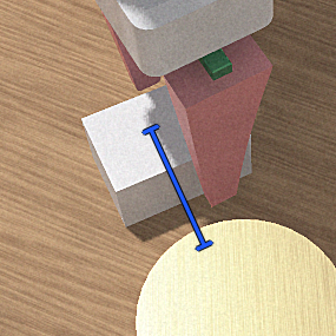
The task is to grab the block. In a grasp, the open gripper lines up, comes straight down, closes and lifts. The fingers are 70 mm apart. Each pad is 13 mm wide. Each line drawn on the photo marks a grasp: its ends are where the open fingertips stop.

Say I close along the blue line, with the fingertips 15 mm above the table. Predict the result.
A finger hits the block on the way in.
